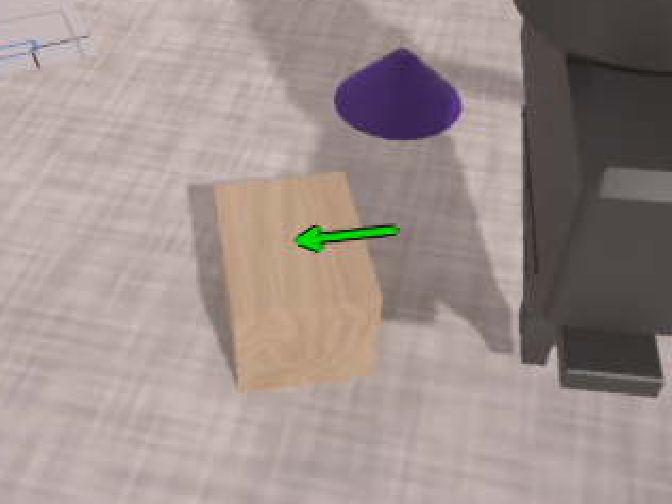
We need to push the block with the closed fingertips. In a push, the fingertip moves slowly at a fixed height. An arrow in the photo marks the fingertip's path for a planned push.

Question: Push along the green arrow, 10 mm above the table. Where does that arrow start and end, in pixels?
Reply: From (393, 230) to (300, 240)

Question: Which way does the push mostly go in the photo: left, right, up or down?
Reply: left

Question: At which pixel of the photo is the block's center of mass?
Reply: (292, 279)

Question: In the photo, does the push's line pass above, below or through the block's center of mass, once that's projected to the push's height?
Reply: Above it

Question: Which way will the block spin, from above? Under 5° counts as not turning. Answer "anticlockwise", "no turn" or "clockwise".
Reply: anticlockwise
